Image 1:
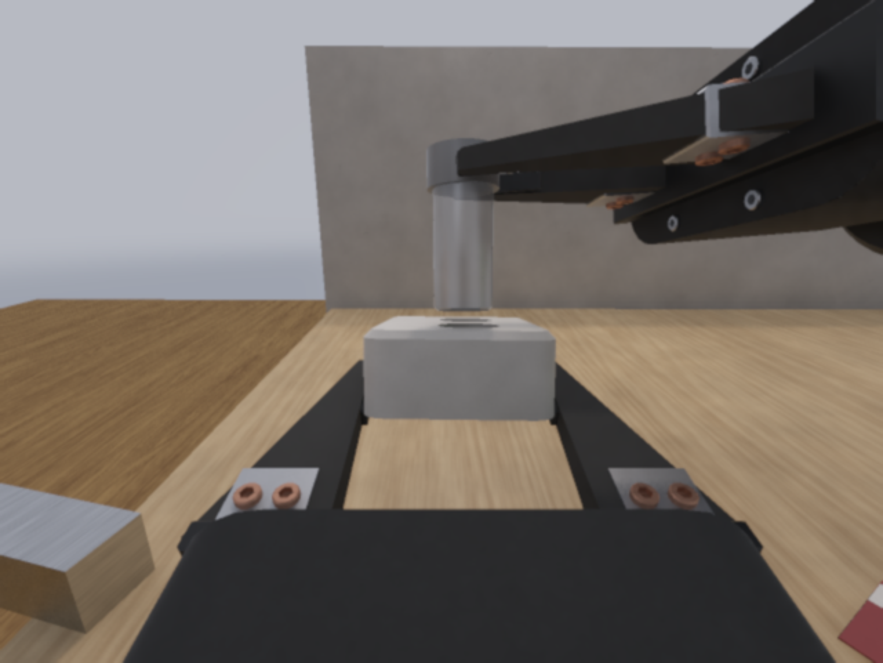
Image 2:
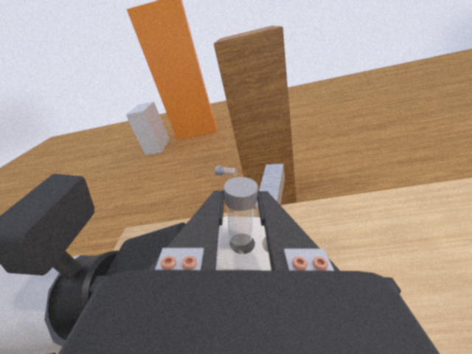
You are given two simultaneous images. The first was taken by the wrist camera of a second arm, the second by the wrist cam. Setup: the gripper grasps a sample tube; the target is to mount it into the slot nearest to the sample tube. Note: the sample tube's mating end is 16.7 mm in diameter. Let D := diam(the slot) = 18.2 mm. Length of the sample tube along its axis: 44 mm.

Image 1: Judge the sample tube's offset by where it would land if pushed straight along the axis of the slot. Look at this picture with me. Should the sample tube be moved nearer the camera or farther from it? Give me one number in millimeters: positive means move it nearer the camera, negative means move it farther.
-1.7 mm
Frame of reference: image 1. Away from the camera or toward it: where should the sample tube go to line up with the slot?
Away from it
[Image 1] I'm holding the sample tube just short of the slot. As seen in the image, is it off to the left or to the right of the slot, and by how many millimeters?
To the left, 1.7 mm
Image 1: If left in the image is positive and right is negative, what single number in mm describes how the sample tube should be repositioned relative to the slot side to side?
-1.7 mm
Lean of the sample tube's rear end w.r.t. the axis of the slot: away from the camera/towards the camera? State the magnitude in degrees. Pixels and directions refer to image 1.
0 degrees
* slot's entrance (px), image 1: x=468, y=325
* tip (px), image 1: x=463, y=310
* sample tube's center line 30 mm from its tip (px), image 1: x=462, y=202
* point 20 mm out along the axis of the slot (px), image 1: x=469, y=255
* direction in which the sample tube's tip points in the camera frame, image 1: [0.01, 0.99, 0.10]
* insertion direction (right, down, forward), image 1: [-0.01, 1.00, 0.10]
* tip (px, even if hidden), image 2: x=240, y=236
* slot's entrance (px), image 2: x=242, y=243
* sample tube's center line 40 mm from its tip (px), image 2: x=240, y=191
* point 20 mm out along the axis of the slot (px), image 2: x=242, y=223
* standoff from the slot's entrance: 4.5 mm
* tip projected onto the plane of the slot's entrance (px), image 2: x=240, y=241
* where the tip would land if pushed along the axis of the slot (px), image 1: x=462, y=325
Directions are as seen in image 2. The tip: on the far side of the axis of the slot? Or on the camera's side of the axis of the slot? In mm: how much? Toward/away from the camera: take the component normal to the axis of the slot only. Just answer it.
far side, 1.7 mm
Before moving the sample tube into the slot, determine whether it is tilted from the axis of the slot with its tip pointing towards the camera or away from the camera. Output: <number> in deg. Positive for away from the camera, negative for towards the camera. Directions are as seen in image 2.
-1
